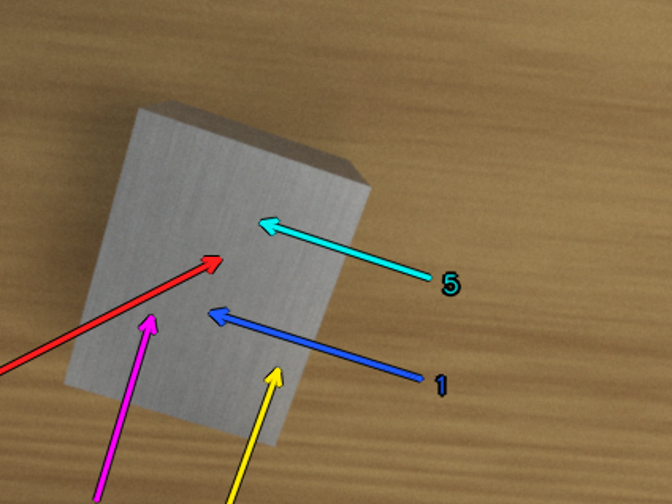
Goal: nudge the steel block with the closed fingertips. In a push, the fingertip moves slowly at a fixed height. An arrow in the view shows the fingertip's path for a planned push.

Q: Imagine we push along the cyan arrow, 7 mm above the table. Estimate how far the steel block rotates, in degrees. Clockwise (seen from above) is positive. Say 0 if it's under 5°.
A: -24

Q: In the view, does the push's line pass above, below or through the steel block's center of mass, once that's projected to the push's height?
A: Above it

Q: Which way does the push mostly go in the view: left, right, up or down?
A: left

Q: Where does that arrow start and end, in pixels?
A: From (429, 277) to (262, 222)
